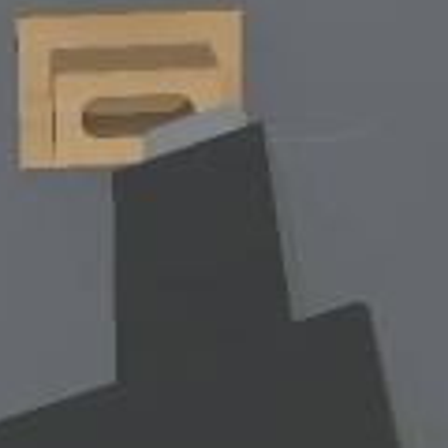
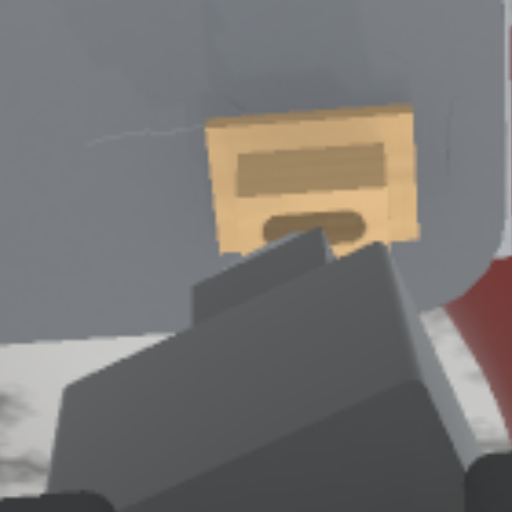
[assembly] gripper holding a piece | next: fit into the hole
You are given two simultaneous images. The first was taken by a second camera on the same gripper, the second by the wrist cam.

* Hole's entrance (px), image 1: (138, 116)
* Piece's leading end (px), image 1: (195, 128)
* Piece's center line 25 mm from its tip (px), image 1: (218, 393)
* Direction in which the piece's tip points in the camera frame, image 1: [-0.01, -0.29, 0.96]
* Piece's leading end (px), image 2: (267, 259)
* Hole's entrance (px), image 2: (313, 230)
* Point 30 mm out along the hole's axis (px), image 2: (313, 499)
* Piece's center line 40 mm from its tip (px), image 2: (289, 499)
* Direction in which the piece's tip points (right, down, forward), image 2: [-0.03, -0.46, 0.89]
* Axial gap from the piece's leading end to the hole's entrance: 0.003 m
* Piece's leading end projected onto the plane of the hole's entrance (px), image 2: (268, 234)
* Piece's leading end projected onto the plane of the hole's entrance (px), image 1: (189, 113)
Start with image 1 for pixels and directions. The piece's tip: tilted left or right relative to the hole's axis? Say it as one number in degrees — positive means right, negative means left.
7
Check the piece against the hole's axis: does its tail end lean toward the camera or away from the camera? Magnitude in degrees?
Away, 12°
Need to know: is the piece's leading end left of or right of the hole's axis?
Right
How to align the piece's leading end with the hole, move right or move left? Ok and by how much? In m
Left, 0.003 m
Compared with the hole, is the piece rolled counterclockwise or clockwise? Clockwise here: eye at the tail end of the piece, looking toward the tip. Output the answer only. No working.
Counterclockwise
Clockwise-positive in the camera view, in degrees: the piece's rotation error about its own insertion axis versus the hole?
-20°
